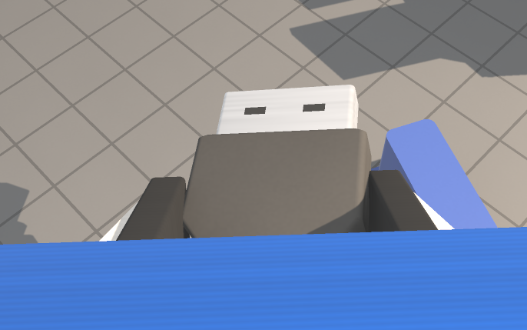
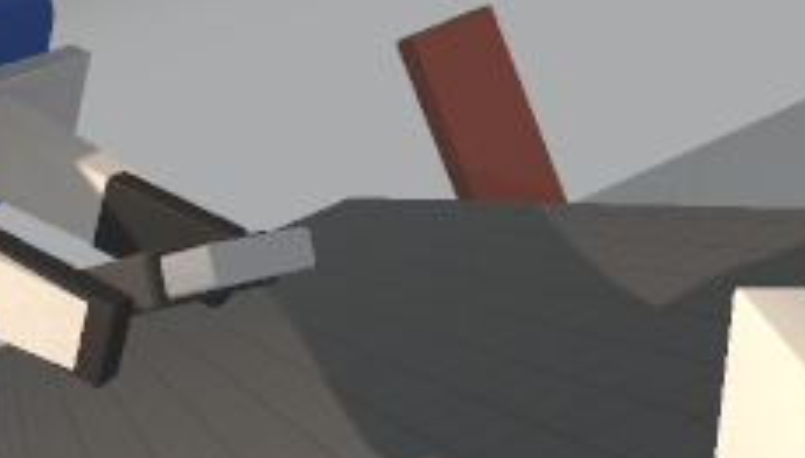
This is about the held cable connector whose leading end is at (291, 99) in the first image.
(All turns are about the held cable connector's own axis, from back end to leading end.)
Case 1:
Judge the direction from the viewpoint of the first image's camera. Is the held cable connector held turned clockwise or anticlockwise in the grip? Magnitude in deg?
12.6° anticlockwise
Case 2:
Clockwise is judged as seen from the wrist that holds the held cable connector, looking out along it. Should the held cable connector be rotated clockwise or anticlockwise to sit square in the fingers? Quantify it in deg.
12.6° clockwise
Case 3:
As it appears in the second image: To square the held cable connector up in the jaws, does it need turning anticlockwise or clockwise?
Anticlockwise
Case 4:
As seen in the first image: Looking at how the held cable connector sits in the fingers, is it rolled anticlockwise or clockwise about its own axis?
Anticlockwise
